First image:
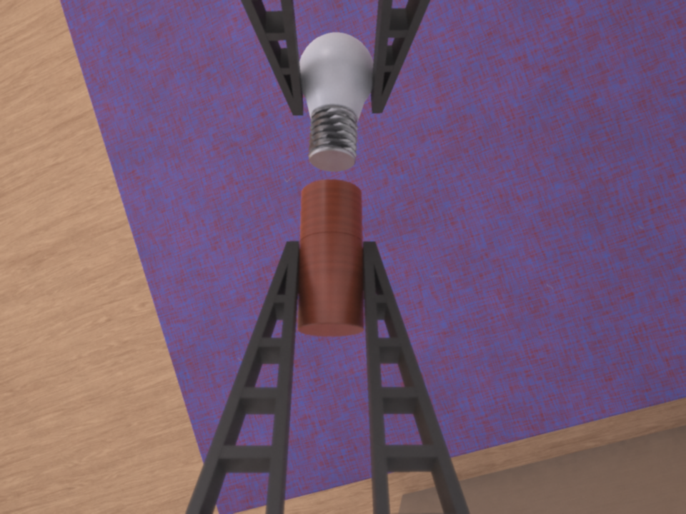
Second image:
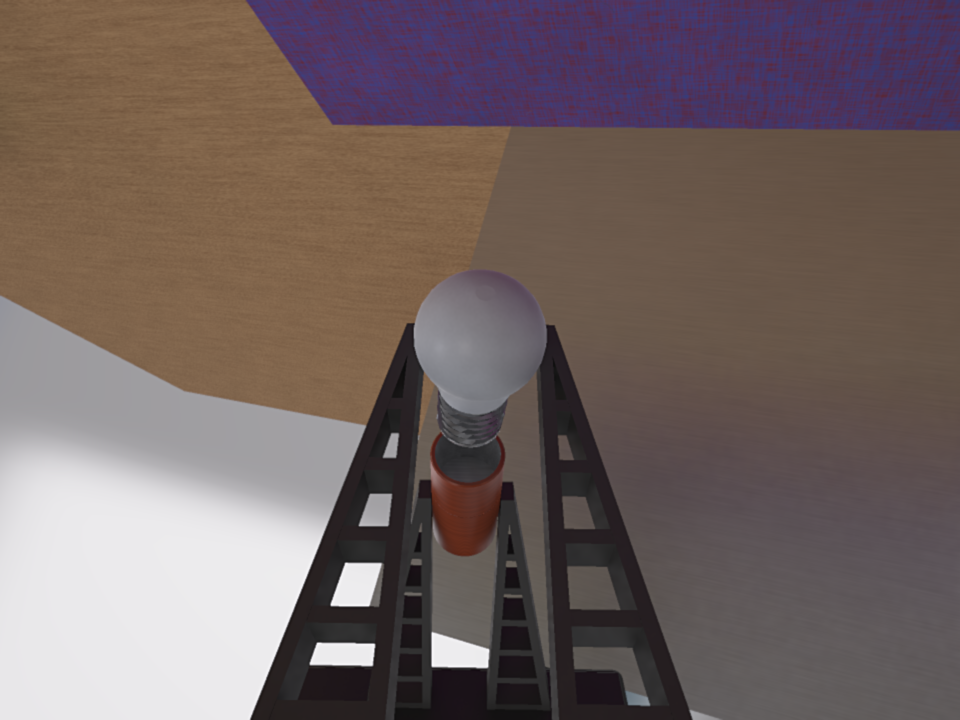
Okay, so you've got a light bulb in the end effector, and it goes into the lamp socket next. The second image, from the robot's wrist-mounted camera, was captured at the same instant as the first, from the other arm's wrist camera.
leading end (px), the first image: (332, 161)
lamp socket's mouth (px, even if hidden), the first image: (331, 193)
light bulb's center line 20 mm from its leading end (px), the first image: (334, 110)
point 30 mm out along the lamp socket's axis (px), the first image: (332, 116)
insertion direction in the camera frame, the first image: [0.00, 0.94, -0.33]
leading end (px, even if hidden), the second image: (469, 419)
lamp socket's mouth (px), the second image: (467, 453)
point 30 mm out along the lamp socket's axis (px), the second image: (470, 387)
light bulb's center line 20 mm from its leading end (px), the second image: (475, 375)
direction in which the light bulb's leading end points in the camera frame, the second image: [-0.08, 0.57, 0.82]
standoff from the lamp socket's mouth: 13 mm
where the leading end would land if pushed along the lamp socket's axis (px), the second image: (468, 446)
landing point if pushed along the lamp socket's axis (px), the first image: (332, 195)
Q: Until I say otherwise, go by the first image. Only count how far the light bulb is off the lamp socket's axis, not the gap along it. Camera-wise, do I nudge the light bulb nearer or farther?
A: nearer
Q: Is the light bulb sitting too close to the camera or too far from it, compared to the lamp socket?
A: Too far
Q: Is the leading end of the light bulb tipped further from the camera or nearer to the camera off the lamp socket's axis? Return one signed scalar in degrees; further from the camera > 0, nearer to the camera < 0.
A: 3
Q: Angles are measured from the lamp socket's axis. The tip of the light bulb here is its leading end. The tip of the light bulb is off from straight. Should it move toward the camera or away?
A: toward
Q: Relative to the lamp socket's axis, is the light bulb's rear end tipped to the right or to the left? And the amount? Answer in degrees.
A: 2 deg right
